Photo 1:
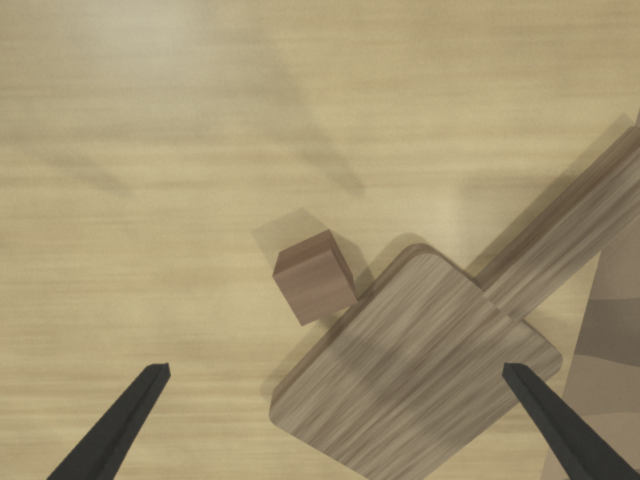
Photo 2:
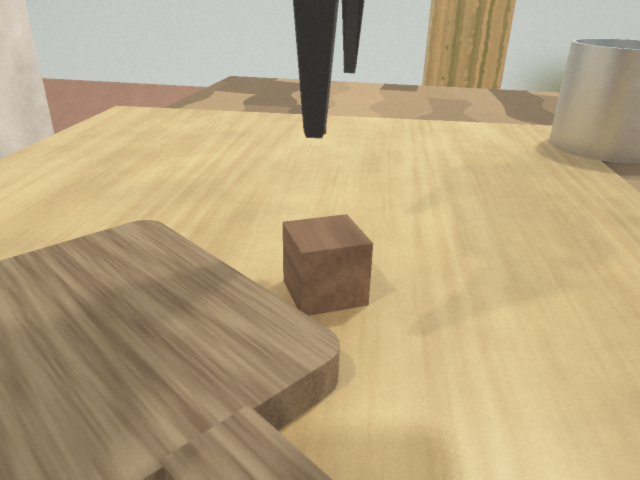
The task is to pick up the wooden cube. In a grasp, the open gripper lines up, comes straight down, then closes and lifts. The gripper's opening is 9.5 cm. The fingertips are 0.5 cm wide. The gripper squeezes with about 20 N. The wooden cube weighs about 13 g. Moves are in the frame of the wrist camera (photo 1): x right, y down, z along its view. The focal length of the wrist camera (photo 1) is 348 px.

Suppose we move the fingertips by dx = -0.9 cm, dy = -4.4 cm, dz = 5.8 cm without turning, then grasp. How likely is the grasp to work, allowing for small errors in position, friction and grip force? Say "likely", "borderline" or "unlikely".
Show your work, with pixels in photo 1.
Open fingertips: [204, 225] and [414, 224]
Their height above the table: 1.2 cm
Way in: clear.
Between the pads: nothing. They close 0.4 cm to the side of it.
Answer: unlikely

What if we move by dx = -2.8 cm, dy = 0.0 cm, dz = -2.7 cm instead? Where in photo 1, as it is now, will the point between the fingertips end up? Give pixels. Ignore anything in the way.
[207, 415]

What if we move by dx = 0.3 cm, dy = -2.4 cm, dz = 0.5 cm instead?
[345, 283]
